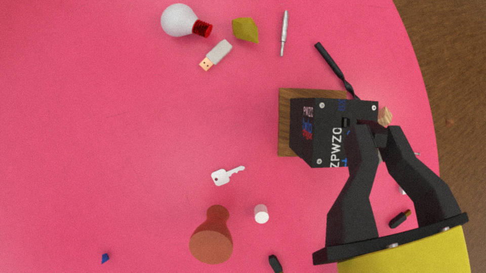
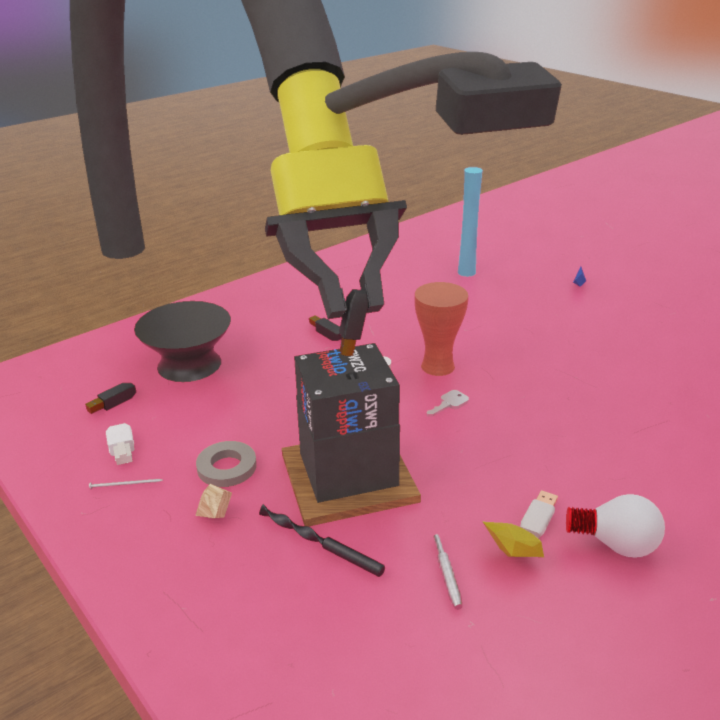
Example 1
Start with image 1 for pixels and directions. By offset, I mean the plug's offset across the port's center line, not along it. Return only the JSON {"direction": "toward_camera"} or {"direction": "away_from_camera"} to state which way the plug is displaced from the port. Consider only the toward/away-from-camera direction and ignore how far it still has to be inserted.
{"direction": "away_from_camera"}

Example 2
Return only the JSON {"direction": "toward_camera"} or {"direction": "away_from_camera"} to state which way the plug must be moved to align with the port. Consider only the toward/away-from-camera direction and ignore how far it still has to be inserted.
{"direction": "toward_camera"}

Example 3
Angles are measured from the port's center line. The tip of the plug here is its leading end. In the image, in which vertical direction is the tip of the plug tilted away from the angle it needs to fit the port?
Up

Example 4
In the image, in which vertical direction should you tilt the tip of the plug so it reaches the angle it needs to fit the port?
Down

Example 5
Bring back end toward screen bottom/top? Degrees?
Toward screen top, 8°

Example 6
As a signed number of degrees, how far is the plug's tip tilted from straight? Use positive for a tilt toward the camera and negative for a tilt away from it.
-14°

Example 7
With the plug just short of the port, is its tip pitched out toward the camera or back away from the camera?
Back away from the camera
